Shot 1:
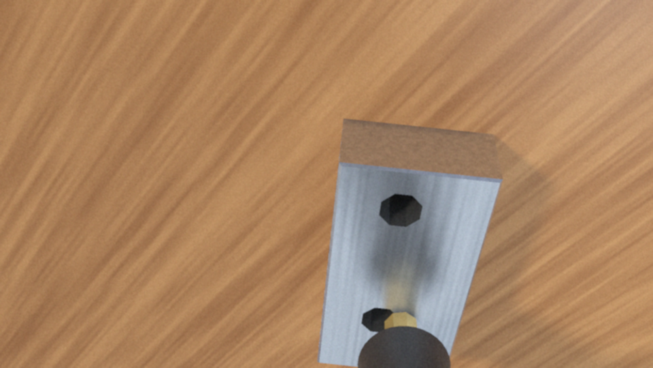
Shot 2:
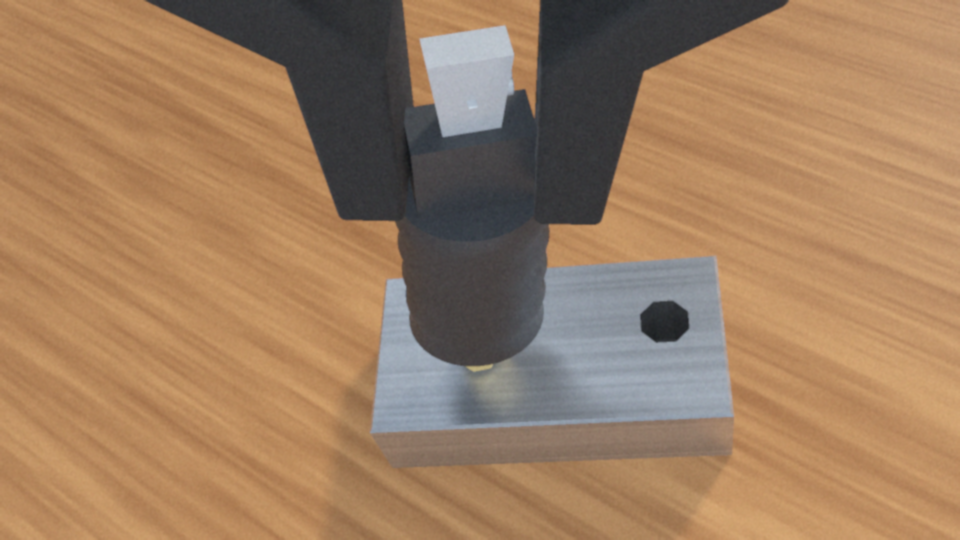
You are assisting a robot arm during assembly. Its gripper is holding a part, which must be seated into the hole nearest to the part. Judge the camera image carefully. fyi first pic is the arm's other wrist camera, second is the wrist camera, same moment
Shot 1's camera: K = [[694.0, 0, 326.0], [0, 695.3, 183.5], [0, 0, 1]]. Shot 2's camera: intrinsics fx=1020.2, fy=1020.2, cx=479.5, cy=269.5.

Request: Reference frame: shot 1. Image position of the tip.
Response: (400, 324)
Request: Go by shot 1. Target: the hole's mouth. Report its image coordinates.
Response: (379, 320)
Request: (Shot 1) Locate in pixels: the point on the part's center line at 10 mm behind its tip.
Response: (403, 358)
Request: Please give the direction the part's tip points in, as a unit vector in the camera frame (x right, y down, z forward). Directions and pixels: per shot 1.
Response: [0.05, -0.47, 0.88]
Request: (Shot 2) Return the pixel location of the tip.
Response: (478, 353)
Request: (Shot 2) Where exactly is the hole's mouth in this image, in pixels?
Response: (476, 332)
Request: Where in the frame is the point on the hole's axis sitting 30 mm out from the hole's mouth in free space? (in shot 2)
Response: (435, 223)
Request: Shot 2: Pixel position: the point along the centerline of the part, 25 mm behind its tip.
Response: (474, 266)
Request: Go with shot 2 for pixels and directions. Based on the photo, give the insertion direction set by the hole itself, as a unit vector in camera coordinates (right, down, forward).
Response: [0.18, 0.55, 0.82]
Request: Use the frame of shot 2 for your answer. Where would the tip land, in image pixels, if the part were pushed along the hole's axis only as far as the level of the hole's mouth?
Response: (479, 355)
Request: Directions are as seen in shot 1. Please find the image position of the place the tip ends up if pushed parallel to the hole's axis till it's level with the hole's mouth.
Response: (400, 320)
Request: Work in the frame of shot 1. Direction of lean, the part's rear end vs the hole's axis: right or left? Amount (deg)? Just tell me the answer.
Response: right, 2 degrees
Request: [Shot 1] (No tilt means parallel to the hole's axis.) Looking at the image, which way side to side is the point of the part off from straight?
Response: Left
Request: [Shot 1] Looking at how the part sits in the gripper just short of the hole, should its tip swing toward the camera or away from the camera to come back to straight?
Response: Its tip should swing 9° toward the camera.
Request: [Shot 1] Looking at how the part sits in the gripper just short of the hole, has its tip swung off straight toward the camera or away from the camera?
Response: Its tip has swung 9° away from the camera.
